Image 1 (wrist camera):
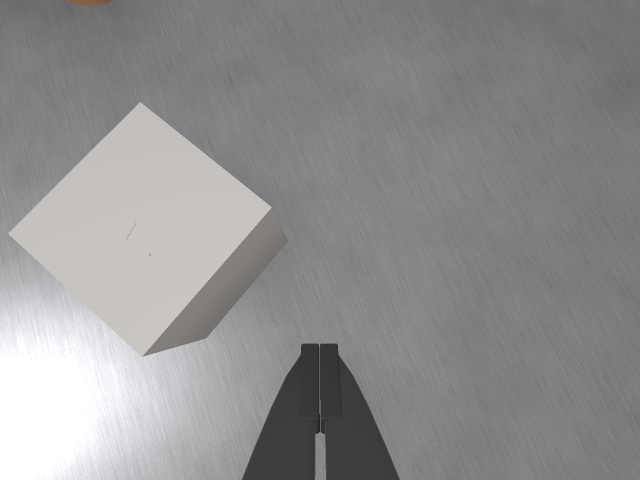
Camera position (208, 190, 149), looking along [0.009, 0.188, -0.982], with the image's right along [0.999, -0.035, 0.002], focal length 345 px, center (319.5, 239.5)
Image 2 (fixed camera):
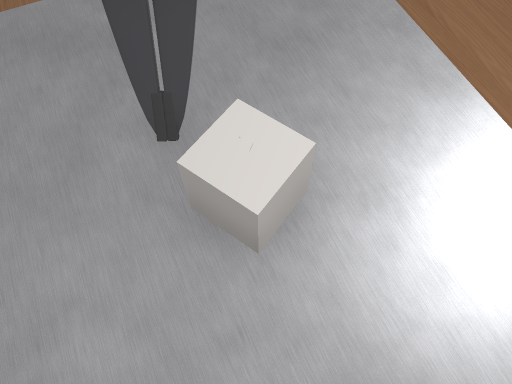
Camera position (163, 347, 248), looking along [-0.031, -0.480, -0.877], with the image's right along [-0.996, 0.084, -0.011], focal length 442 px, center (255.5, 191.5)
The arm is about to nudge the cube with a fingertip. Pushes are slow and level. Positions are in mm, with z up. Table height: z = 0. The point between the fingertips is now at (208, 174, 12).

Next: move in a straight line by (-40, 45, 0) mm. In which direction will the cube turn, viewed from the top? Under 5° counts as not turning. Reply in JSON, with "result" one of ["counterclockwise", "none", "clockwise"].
{"result": "counterclockwise"}

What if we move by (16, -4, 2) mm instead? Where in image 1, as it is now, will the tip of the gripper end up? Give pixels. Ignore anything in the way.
(362, 360)
